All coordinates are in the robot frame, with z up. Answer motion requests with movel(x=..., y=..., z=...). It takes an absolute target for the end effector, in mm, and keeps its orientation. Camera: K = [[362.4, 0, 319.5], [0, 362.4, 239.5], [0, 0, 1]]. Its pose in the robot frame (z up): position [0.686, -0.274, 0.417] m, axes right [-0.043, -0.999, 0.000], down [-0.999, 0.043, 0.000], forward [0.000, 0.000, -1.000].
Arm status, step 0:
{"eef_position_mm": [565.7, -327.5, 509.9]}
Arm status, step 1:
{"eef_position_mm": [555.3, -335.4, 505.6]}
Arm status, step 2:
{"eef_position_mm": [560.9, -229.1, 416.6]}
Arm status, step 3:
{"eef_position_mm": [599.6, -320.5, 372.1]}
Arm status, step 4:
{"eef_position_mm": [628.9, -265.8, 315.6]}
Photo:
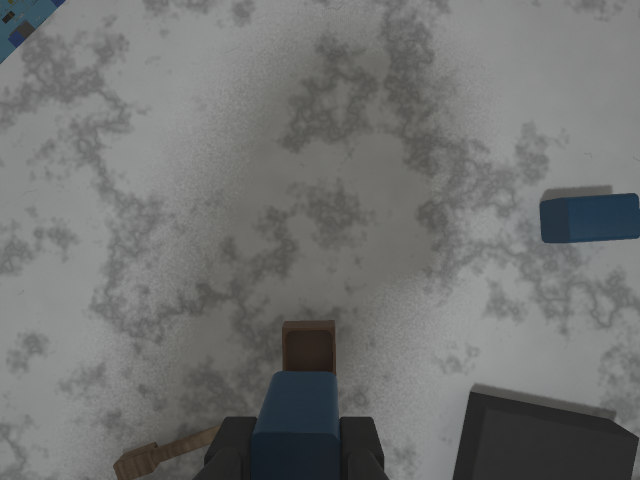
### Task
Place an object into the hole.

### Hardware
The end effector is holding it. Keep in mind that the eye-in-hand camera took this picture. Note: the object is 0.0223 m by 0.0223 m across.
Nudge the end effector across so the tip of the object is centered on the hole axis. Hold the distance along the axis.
movel(x=627.8, y=-265.7, z=315.6)
